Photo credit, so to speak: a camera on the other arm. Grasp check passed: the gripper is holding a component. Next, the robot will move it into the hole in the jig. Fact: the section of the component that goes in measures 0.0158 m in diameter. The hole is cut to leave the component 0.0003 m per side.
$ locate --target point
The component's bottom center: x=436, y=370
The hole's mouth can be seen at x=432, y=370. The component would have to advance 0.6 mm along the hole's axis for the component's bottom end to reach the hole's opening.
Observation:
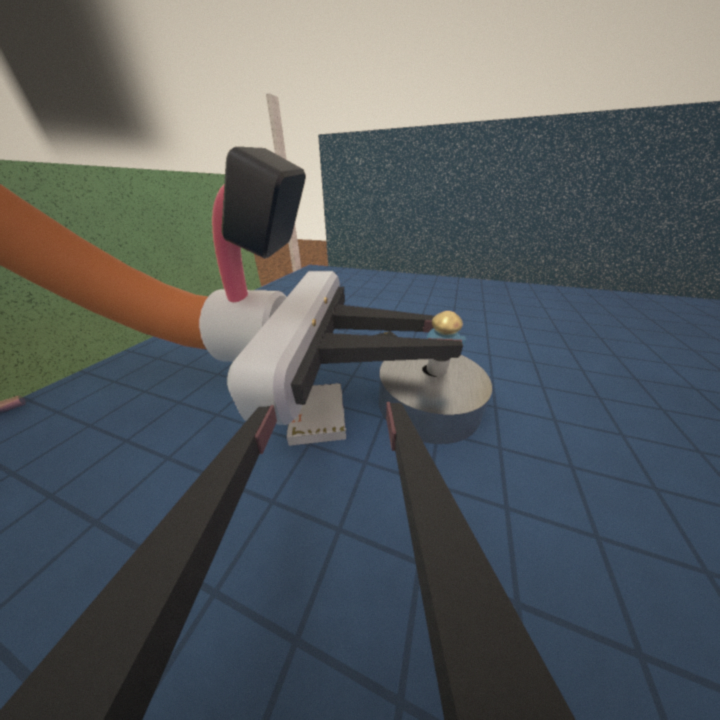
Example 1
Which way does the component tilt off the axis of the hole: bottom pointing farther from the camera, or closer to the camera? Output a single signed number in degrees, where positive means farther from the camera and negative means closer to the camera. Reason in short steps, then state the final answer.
If it were straight, the component would be seen about 55° from end-on
It's seen about 51° from end-on
Its top leans 55 - 51 = 4° closer to the camera, so its bottom points farther from the camera
Answer: 4
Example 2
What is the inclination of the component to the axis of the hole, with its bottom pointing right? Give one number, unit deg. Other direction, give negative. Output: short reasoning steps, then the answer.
Bottom at x=436, y=370
30 mm back along its center line: x=443, y=338
If it were straight, that would be at x=443, y=336
The difference has a component of 0.5 px right
At about 1.45 px/mm, that's 0.5 / 1.45 = 0.3 mm
Its top leans asin(0.3 / 30) = 1° that way, so its bottom points left
Answer: -1
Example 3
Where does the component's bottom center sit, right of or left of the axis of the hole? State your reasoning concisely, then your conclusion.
Bottom at x=436, y=370, hole at x=432, y=370
Gap along the axis ≈ 0.6 mm
Pushed straight in, it lands at x=436, y=370
Its miss has a component of 4.0 px right
Scale that way ≈ 1.31 px/mm
Offset = 4.0 / 1.31 = 3.1 mm
Answer: right
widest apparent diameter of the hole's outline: 21 px
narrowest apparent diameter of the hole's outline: 12 px
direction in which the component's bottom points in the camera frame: [0.02, 0.79, 0.61]
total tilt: 4 degrees
